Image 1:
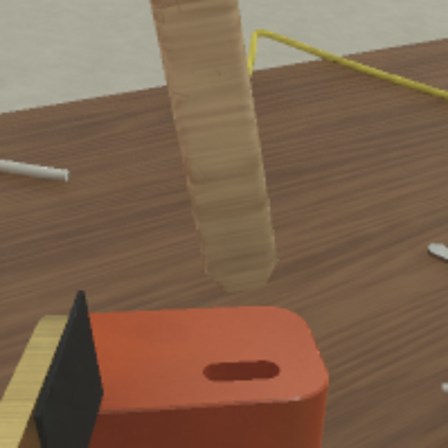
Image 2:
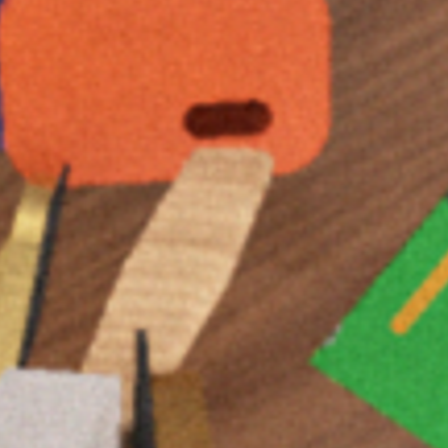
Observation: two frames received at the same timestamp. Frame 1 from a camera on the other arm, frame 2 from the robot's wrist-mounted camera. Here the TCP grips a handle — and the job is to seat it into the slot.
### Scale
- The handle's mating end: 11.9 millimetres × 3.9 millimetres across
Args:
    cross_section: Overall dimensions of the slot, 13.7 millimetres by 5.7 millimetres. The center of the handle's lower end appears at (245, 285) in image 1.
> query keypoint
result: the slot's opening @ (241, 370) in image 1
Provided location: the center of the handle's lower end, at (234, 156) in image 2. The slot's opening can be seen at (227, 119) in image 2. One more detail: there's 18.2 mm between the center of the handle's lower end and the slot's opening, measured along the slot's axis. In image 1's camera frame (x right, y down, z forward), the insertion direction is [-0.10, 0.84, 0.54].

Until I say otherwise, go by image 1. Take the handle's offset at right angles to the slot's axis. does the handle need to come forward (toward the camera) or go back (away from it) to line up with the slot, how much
back, 1.5 mm
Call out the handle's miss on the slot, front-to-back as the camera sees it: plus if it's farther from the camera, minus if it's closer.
-1.5 mm
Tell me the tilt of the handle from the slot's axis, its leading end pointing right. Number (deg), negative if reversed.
12
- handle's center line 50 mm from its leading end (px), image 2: (184, 255)
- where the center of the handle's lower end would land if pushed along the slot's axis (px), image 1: (239, 375)
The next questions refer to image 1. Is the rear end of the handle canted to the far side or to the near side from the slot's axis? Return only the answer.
near side
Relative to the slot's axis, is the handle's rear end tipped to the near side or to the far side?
near side
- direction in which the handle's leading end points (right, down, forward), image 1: [0.10, 0.81, 0.58]
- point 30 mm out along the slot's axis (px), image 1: (251, 217)
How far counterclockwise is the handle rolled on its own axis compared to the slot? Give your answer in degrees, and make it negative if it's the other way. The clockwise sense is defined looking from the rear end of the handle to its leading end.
-4
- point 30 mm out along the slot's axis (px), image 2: (247, 165)
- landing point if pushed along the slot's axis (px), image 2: (223, 129)
